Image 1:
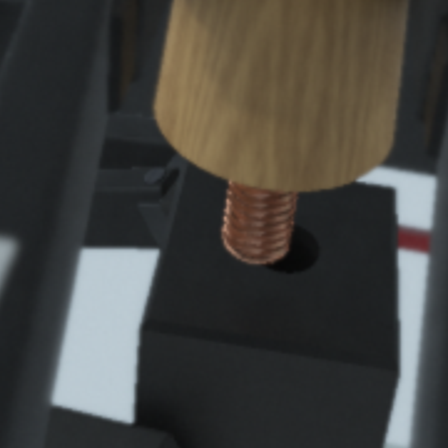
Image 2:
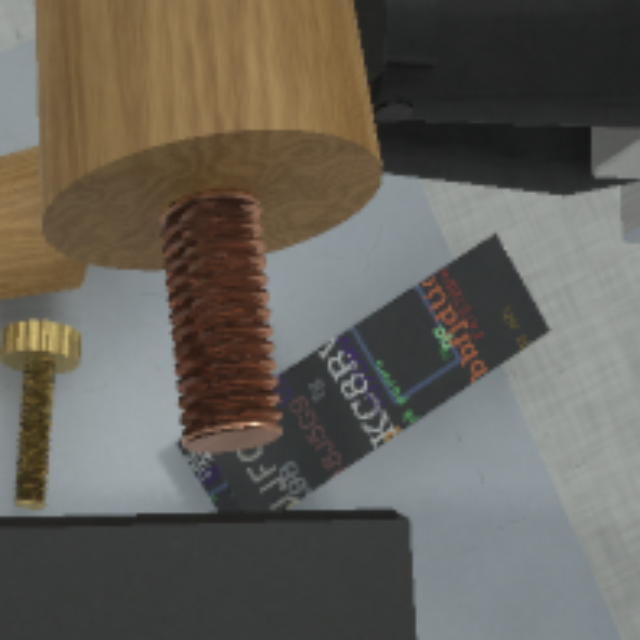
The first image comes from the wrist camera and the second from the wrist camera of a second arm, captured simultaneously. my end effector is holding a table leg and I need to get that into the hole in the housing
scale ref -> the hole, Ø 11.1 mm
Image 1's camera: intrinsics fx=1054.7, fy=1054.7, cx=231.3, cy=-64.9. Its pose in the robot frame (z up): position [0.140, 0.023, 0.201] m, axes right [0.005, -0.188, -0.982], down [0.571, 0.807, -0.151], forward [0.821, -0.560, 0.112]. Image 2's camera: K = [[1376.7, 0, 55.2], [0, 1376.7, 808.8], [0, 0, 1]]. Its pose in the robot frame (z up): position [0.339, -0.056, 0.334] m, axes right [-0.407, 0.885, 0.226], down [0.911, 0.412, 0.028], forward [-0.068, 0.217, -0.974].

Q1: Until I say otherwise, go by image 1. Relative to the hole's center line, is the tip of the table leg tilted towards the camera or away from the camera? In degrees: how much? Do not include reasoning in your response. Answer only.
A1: Towards, 1.9°
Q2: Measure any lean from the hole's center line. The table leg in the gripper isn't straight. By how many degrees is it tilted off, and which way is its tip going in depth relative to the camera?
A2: 1.9°, tip toward the camera
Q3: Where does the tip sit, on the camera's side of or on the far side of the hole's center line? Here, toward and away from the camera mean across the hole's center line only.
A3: Camera's side
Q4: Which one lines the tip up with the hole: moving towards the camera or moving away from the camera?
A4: Away
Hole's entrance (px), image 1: (284, 247)
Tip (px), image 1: (255, 241)
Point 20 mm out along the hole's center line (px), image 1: (299, 144)
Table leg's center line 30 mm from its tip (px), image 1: (281, 65)
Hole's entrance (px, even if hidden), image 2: (129, 546)
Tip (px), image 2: (232, 441)
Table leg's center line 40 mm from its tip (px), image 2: (190, 19)
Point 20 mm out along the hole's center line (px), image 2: (115, 339)
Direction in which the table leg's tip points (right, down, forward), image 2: [0.10, 0.99, 0.04]
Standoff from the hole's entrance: 9 mm
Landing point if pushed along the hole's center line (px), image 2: (238, 536)
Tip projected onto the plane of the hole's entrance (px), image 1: (249, 287)
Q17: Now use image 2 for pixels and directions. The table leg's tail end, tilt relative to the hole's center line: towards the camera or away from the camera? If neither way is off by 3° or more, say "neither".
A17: neither
